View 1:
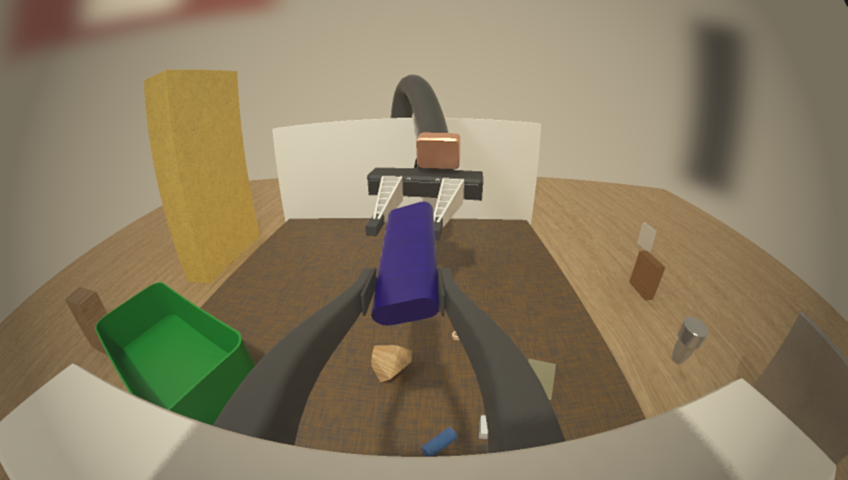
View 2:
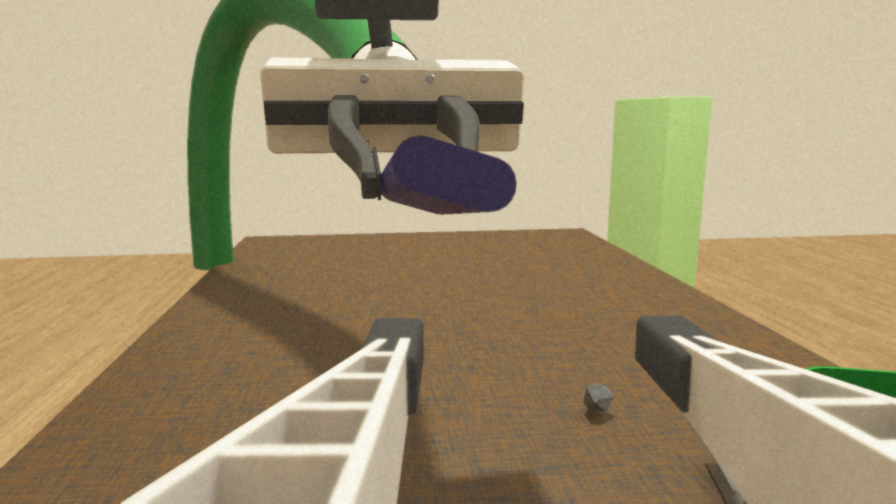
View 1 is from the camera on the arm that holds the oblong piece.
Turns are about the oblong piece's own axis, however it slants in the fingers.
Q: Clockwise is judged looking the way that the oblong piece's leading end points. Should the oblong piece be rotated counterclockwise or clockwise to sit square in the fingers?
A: Clockwise
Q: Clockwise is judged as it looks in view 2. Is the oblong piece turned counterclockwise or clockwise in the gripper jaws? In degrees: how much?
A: Clockwise, 17°
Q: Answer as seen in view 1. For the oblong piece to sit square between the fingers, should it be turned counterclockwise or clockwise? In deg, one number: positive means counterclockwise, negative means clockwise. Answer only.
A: -17
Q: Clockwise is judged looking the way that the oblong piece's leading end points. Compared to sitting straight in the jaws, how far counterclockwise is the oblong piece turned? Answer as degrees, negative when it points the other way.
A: 17
